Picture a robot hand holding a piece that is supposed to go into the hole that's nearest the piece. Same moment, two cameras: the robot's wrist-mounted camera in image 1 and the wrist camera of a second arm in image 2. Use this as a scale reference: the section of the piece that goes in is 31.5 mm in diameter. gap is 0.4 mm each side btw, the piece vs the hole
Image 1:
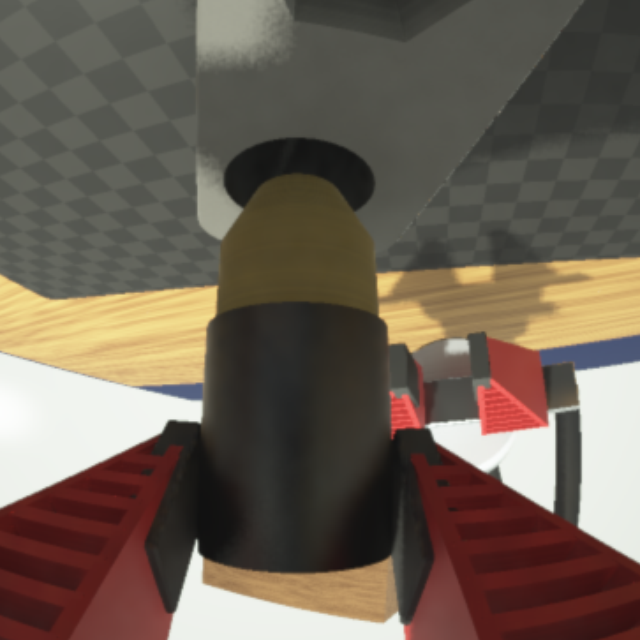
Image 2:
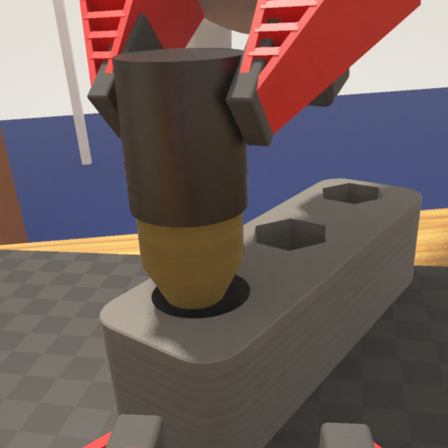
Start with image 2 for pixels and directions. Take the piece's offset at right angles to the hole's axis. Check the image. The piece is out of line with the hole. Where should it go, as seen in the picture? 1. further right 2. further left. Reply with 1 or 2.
1

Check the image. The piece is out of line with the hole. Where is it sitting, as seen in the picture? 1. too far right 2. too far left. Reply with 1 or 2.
2

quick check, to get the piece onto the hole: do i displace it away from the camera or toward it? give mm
away from the camera, 2.6 mm

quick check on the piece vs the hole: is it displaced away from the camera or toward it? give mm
toward the camera, 2.6 mm
